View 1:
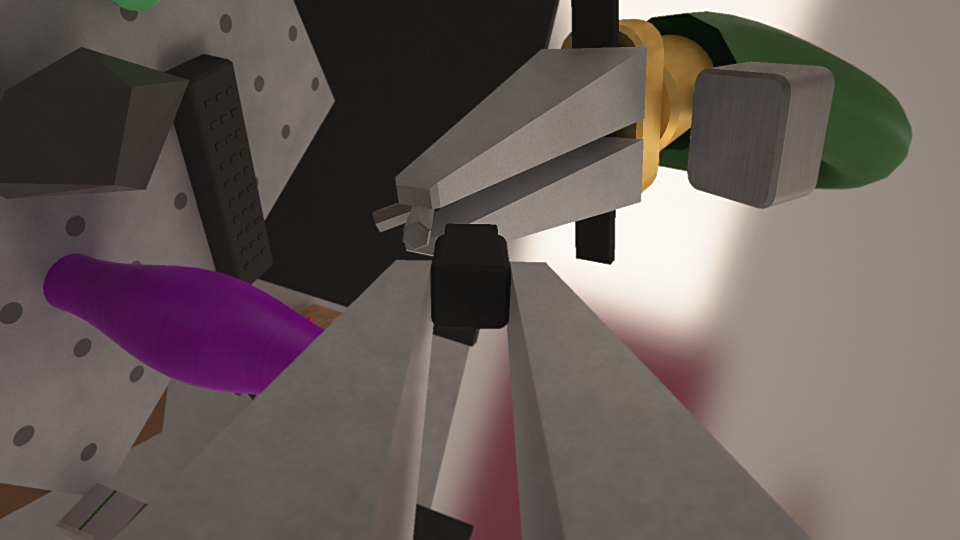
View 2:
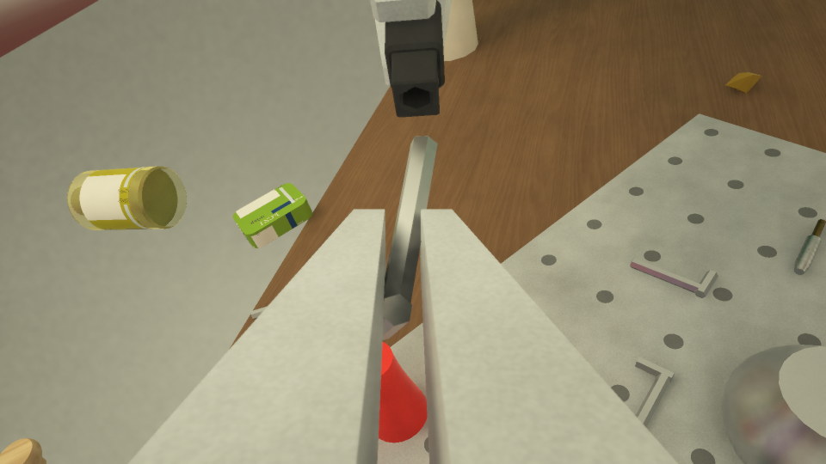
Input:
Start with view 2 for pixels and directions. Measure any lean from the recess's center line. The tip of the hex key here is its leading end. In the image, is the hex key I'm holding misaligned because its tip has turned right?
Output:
Yes
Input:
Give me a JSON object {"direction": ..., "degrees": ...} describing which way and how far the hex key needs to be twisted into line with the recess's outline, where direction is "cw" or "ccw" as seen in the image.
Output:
{"direction": "ccw", "degrees": 21}
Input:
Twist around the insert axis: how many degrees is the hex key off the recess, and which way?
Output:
21°, clockwise
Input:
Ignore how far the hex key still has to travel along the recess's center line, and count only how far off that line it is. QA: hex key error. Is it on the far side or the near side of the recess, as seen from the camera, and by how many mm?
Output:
Far side, 11.5 mm
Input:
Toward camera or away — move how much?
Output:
11.5 mm toward the camera.
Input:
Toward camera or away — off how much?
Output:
11.5 mm away from the camera.
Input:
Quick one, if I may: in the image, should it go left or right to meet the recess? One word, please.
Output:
left
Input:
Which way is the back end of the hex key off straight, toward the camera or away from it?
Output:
Away from the camera, by 3°.
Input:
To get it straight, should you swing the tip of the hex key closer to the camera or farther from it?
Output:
farther
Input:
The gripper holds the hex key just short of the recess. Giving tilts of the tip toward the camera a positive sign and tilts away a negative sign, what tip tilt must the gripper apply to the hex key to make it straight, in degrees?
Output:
-3°
